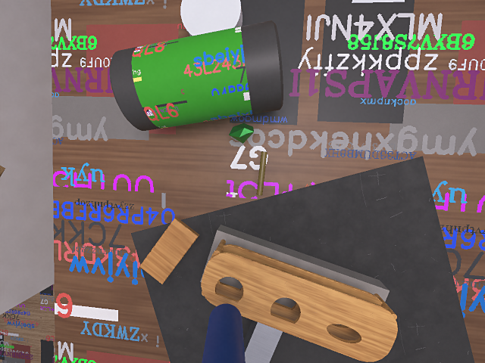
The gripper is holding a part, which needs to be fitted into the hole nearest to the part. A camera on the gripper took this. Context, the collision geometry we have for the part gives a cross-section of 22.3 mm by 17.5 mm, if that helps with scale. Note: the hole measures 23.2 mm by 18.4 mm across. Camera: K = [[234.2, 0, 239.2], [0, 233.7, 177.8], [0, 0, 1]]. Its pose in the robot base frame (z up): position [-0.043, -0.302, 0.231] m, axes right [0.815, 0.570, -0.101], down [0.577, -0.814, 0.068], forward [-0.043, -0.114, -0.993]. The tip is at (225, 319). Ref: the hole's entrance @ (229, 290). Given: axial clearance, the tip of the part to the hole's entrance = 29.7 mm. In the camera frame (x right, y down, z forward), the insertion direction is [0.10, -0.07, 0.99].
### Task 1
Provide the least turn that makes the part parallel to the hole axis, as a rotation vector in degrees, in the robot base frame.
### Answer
[9, -3, 0]
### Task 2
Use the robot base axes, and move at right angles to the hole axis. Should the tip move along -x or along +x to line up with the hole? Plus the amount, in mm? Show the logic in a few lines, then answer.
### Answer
Move right ≈ -2.6 mm, along [0.93, 0.36, 0.00]
Move farther from the camera ≈ -2.5 mm, along [0.36, -0.93, 0.00]
x: -2.6 × 0.93 + -2.5 × 0.36 = -3.3 mm
=> 3.3 mm -x
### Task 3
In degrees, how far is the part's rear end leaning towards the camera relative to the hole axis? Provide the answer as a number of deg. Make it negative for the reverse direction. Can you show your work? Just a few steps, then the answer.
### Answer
If it were straight, the part would be seen about 36° from end-on
It's seen about 29° from end-on
Its rear end leans 36 - 29 = 7° closer to the camera, so its tip points farther from the camera
=> +7
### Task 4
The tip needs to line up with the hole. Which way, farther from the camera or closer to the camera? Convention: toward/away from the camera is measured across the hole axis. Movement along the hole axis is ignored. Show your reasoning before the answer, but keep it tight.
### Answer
Tip at (225, 319), hole at (229, 290)
Gap along the axis ≈ 29.7 mm
Pushed straight in, it lands at (231, 294)
Its miss has a component of 2.9 px farther from the camera
Scale that way ≈ 1.18 px/mm
Offset = 2.9 / 1.18 = 2.5 mm
=> Closer
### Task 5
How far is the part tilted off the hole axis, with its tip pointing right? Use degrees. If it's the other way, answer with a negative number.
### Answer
-6
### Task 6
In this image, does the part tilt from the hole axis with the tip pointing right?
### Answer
No
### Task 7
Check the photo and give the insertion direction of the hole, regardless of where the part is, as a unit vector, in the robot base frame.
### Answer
[0.00, 0.00, -1.00]
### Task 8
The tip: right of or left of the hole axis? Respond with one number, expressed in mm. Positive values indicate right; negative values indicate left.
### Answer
+2.6
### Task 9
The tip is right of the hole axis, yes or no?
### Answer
Yes
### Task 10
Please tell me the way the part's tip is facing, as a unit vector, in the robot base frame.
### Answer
[-0.05, -0.16, -0.99]
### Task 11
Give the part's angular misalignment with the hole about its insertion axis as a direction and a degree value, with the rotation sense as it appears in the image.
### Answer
anticlockwise 16 deg
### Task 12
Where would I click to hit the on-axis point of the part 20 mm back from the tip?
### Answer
(224, 338)
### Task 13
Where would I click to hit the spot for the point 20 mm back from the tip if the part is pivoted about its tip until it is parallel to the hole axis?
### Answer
(220, 341)
